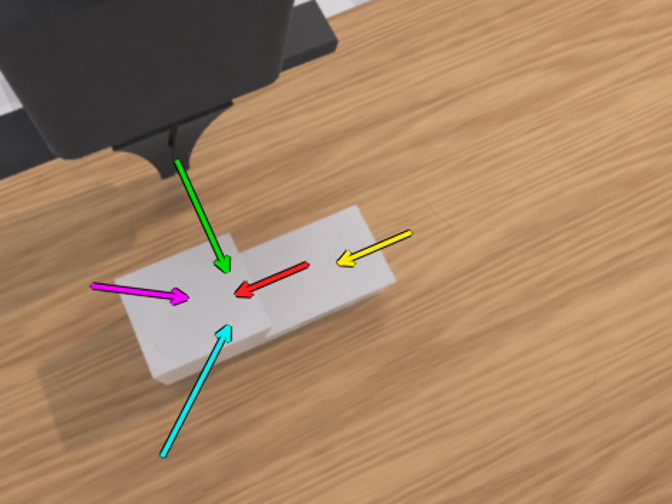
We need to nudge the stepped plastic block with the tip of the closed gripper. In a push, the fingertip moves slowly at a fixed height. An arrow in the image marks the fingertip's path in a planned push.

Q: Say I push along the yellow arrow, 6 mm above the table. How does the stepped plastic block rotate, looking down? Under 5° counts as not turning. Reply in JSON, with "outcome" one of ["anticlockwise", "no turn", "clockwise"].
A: {"outcome": "no turn"}
